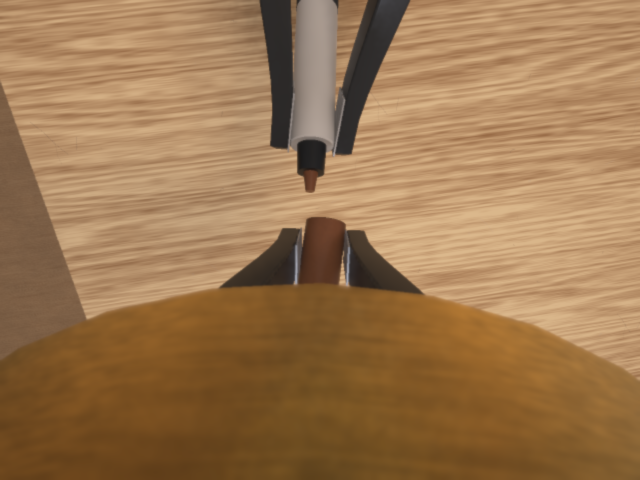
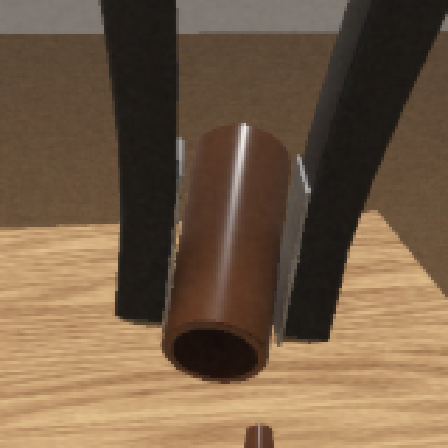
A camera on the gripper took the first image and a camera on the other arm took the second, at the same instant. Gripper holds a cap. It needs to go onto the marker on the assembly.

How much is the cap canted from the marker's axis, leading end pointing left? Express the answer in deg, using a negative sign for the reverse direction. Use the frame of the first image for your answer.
-5.4

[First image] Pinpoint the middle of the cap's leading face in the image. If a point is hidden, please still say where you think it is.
(326, 222)

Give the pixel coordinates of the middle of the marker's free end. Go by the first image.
(310, 191)

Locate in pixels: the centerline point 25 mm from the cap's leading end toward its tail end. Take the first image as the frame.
(318, 280)

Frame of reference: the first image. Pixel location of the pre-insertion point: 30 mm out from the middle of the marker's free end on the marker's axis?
(307, 260)

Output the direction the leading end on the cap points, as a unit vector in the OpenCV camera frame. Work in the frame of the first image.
[0.13, -0.97, 0.20]

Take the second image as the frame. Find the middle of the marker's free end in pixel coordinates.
(259, 430)

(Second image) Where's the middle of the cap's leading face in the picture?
(214, 354)

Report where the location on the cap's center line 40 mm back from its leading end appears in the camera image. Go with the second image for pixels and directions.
(242, 163)

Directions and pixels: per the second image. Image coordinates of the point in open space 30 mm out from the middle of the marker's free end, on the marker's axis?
(261, 273)

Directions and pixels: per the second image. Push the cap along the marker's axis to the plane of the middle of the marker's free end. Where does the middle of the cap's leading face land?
(212, 427)

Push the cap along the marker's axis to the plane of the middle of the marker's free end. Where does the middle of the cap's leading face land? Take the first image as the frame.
(327, 192)

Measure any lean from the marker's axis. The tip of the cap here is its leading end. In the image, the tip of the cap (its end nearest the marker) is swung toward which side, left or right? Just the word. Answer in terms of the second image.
left

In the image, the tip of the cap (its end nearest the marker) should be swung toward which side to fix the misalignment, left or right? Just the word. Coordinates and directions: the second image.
right
